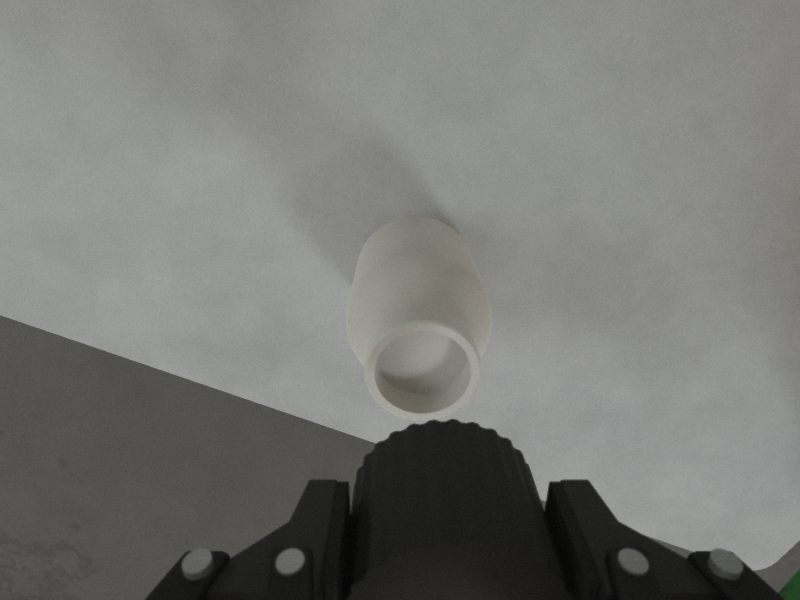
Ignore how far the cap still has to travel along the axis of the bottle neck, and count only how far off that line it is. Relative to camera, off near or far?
Far
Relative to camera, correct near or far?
Near
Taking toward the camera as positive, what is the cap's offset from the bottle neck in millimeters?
-7 mm
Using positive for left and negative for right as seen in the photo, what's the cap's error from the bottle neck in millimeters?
-2 mm
